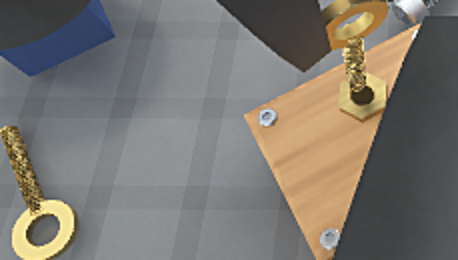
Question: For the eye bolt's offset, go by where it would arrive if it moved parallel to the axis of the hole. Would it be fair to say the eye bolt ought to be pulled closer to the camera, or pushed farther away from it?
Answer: pulled
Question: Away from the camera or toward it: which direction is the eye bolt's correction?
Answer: Toward the camera.
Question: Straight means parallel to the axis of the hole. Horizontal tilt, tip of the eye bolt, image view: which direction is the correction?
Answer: Right
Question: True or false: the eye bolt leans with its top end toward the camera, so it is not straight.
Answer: True
